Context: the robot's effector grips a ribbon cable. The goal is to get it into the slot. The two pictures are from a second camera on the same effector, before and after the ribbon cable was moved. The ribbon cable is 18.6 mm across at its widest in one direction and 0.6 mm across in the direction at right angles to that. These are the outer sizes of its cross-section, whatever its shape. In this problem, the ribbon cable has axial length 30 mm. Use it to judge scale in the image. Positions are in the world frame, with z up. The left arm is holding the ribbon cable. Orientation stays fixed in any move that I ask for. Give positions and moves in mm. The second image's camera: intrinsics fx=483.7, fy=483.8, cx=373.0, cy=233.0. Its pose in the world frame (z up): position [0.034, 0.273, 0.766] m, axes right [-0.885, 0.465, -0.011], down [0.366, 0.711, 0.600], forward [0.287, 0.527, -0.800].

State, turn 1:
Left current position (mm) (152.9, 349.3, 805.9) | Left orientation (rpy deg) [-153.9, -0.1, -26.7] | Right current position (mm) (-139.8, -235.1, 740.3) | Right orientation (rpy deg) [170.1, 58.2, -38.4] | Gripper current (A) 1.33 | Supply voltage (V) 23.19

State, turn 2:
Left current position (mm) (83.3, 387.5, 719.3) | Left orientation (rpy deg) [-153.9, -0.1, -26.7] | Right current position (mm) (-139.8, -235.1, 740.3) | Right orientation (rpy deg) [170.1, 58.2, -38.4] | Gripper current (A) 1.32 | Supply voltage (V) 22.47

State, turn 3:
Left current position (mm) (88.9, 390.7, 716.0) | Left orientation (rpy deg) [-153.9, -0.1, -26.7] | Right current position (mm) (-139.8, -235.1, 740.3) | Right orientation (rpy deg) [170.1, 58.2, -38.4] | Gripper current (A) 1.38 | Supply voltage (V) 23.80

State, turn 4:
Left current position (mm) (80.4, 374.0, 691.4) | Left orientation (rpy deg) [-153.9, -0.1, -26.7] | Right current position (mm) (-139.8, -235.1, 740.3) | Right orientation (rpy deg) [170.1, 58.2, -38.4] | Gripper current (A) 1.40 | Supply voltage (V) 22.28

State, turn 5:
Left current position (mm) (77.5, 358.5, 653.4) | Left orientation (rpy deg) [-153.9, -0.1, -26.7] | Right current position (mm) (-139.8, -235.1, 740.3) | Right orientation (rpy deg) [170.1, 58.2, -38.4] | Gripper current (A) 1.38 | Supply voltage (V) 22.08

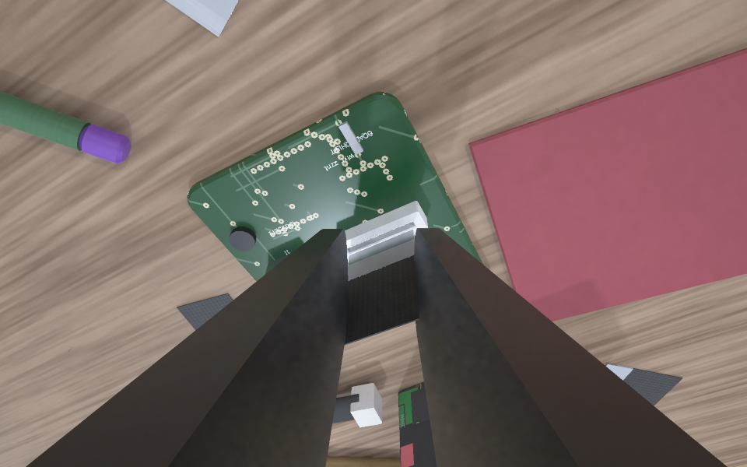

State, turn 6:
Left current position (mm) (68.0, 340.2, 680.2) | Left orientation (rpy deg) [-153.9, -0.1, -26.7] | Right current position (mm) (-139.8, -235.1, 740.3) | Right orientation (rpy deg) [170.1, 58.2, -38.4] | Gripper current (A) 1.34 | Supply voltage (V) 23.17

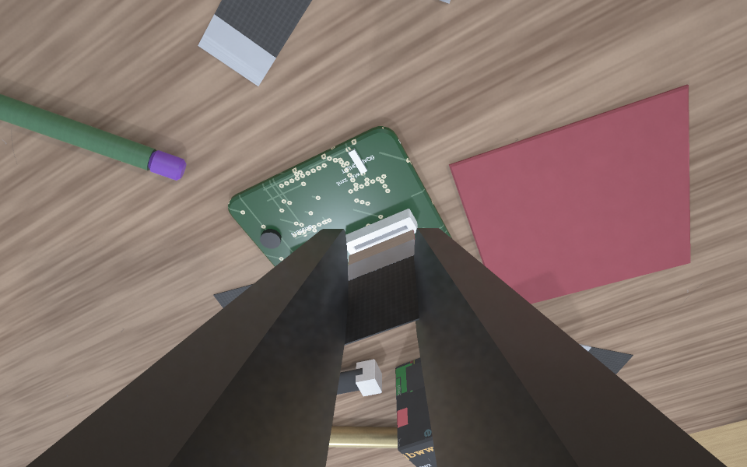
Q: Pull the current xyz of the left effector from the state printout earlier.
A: (68.0, 340.2, 680.2)
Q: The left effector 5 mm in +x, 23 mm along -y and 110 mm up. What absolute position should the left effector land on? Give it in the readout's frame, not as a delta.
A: (73.0, 317.2, 790.2)
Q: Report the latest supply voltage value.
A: 23.17 V
